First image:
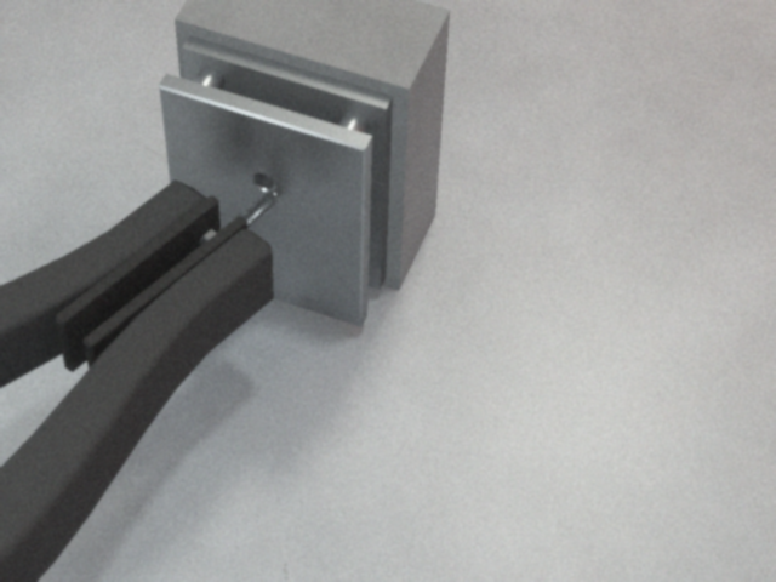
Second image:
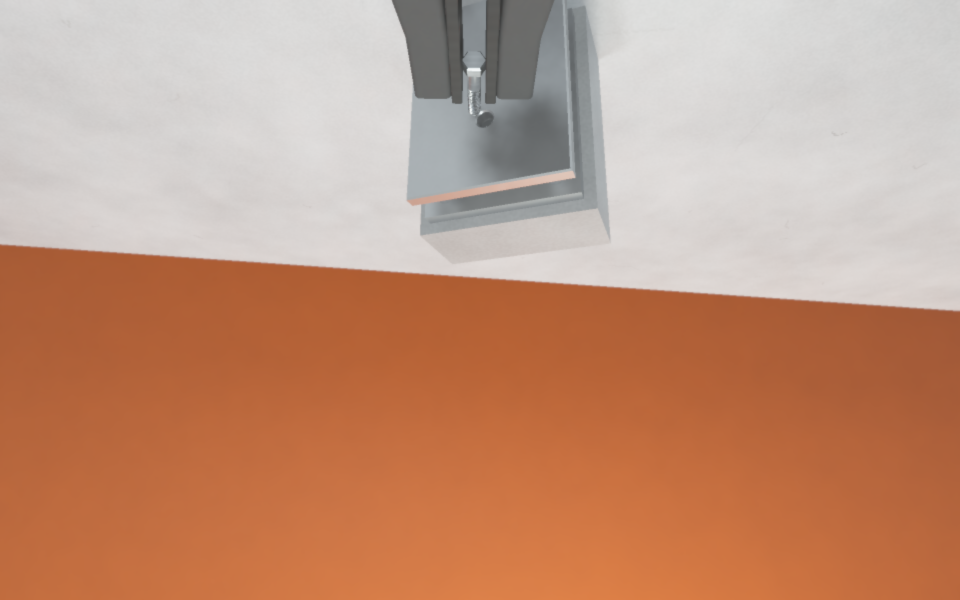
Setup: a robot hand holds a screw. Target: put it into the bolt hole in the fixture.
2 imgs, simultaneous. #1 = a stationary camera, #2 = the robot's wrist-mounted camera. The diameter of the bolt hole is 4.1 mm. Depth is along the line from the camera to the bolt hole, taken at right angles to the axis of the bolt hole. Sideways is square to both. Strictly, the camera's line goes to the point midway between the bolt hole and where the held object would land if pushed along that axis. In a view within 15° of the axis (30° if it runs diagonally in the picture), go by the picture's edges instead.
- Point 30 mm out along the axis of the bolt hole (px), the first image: (193, 306)
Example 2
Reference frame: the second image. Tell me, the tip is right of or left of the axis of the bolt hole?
Left
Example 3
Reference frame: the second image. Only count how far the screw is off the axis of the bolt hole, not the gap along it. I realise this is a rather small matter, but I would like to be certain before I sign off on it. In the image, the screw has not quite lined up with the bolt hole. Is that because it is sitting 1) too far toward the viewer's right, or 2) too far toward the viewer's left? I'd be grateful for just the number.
2
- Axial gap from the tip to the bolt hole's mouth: 0.6 mm
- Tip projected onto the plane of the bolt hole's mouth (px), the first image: (275, 194)
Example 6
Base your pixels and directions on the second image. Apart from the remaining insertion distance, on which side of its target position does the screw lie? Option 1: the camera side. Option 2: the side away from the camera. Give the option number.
2
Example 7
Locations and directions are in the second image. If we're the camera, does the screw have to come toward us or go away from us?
toward us
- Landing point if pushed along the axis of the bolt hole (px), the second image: (475, 112)
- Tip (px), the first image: (274, 197)
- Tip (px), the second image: (474, 110)
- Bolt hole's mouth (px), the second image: (484, 118)
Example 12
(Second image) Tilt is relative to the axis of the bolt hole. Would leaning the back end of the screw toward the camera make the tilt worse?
Yes
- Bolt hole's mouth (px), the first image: (263, 182)
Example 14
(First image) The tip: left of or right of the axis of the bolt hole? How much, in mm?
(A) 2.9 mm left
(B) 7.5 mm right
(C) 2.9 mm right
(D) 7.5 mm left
C
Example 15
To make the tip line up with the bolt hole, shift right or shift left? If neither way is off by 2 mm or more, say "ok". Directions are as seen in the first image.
Left
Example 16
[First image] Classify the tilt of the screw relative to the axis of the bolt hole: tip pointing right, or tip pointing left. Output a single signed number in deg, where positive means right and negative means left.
20
